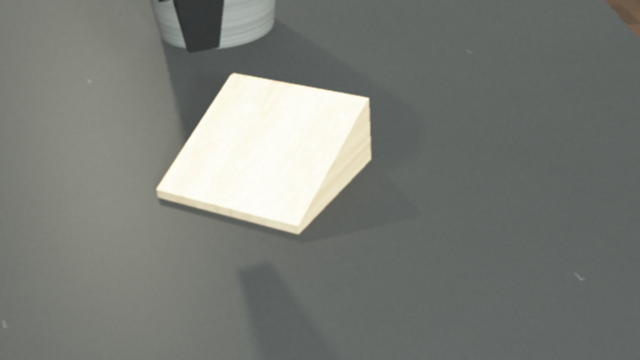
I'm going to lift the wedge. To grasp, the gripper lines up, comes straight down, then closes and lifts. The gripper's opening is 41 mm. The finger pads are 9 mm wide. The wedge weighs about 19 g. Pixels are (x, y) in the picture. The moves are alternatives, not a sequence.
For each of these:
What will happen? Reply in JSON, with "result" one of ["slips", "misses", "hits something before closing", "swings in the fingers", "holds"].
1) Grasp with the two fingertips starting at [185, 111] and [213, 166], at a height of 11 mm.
{"result": "slips"}
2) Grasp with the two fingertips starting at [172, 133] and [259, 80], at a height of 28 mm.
{"result": "misses"}
